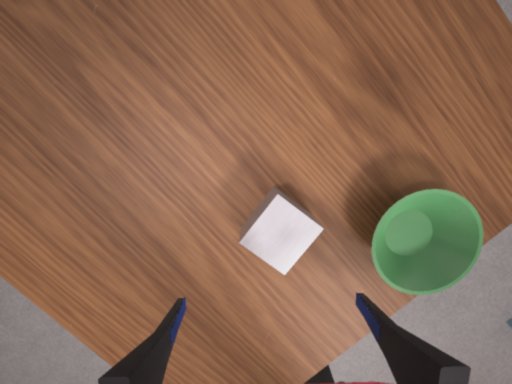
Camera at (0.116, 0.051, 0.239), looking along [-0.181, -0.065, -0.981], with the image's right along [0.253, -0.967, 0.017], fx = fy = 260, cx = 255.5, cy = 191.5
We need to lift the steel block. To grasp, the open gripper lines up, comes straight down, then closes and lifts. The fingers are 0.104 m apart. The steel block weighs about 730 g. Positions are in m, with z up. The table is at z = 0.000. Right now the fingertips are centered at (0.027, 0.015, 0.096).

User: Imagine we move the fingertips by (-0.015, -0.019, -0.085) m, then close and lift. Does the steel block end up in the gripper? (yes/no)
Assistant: no
